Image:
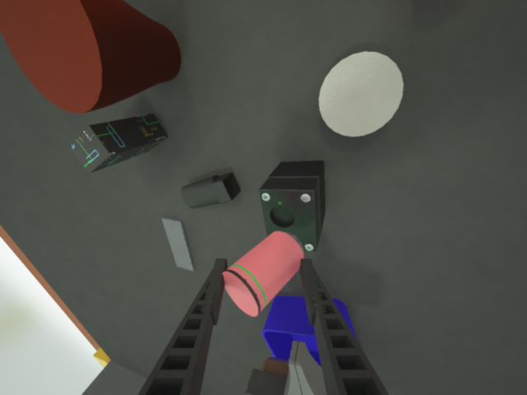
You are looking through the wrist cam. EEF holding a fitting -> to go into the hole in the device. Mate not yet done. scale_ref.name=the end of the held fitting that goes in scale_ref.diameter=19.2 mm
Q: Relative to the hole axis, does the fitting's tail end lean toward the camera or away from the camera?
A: away
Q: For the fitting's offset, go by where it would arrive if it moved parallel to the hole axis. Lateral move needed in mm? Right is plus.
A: -13.9 mm
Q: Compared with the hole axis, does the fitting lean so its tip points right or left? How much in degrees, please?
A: 20 degrees right
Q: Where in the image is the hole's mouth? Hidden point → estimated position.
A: (281, 217)
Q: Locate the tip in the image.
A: (291, 244)
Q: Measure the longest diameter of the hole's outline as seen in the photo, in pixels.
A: 26
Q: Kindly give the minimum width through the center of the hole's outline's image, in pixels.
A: 20
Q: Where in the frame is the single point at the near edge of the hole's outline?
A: (285, 207)
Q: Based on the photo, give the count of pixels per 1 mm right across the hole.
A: 1.3
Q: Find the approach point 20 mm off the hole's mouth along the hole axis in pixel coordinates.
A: (274, 232)
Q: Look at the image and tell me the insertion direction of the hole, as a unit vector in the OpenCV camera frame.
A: [0.34, -0.46, 0.82]
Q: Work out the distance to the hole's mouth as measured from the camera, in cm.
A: 16.8 cm
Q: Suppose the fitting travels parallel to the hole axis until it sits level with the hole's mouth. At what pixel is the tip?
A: (299, 221)
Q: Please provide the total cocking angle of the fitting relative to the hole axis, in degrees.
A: 22
